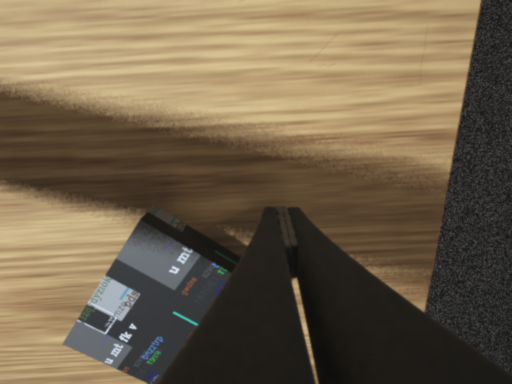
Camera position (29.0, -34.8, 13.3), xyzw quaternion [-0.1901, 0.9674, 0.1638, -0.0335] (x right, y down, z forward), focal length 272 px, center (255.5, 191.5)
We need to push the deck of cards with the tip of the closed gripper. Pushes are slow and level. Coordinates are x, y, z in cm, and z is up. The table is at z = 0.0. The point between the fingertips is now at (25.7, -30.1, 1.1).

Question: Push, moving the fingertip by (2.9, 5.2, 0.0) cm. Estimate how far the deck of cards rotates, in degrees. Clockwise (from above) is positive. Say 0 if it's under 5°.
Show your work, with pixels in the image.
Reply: The push goes from (281, 219) to (192, 282).
In the image, it goes mostly left.
The center of mass is at (160, 304).
The push's line passes through the center of mass.
Pushing left, through the center of mass, slides it with almost no turn.
Answer: 0

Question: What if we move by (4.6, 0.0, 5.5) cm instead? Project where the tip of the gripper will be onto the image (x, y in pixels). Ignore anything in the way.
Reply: (147, 246)
